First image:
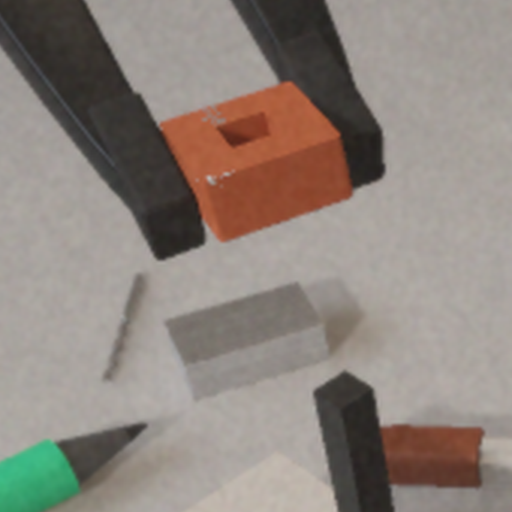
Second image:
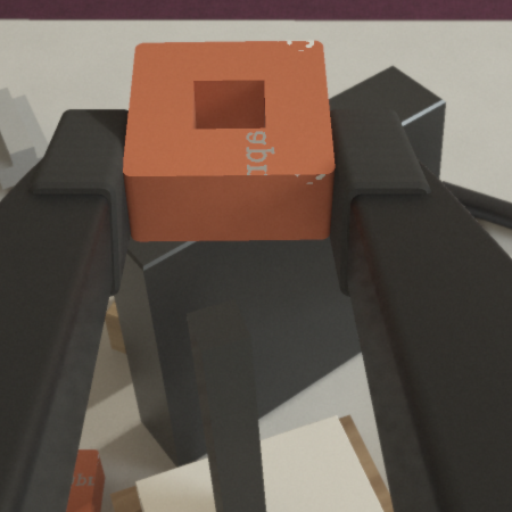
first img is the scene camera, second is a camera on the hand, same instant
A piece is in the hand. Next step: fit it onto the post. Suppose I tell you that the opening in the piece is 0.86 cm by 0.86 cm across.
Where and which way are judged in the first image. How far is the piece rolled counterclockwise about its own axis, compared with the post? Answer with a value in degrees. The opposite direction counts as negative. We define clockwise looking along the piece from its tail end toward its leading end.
-19
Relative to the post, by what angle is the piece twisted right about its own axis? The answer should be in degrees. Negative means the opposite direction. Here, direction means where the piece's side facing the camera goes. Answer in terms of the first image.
-19
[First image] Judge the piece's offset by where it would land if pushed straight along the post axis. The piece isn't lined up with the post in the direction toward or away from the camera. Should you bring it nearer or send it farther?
Nearer
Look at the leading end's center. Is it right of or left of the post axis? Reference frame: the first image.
Left
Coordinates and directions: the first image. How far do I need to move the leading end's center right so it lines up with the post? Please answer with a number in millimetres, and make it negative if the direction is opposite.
6.5
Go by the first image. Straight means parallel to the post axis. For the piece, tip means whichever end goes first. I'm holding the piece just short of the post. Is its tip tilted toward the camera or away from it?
Toward the camera.
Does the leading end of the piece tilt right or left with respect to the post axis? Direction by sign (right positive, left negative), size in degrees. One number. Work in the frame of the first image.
3
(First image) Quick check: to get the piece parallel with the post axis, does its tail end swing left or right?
Right
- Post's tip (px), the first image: (343, 389)
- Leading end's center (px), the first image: (265, 190)
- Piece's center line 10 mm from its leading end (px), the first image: (250, 136)
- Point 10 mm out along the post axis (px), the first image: (335, 346)
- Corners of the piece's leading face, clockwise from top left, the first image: (177, 182), (305, 140), (356, 197), (220, 245)
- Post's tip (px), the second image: (218, 324)
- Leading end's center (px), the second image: (230, 170)
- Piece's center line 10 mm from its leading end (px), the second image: (229, 112)
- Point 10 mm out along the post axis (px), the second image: (213, 282)
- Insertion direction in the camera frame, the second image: [0.07, 0.74, 0.67]
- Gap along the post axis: 40.0 mm
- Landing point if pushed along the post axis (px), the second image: (248, 364)
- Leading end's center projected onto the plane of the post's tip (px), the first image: (304, 374)
